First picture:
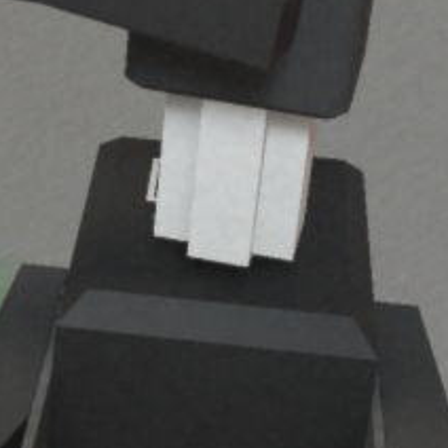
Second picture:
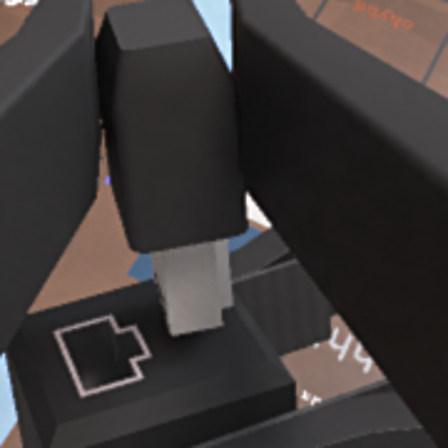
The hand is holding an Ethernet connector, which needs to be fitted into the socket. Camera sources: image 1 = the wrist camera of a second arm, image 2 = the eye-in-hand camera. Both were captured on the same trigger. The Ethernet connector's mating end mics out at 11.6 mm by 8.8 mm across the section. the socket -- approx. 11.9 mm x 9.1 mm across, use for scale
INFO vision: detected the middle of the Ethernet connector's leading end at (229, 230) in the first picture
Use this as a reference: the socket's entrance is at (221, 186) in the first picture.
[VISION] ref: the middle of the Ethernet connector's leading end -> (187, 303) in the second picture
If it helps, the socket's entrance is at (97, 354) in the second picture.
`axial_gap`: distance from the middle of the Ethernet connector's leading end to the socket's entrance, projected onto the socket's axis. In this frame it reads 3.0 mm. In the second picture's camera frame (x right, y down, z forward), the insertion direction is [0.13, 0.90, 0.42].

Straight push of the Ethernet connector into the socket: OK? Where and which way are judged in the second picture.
Not yet. Roll the Ethernet connector 8° anticlockwise, as seen from its rear end. Move the Ethernet connector 12.4 mm to the left and 4.1 mm toward the viewer. Then push it straight in.
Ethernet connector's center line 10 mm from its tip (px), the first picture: (241, 124)
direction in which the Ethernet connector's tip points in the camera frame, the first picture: [-0.09, 0.90, 0.43]
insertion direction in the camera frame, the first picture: [-0.09, 0.90, 0.43]
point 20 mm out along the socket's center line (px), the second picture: (77, 225)
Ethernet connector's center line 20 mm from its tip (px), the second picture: (173, 173)
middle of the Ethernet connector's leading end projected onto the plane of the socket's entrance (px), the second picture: (189, 321)
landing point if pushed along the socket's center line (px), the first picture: (226, 261)
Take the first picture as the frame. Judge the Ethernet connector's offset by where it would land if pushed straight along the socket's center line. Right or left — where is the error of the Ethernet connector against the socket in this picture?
Right
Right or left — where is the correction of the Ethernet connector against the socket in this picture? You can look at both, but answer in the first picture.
Left
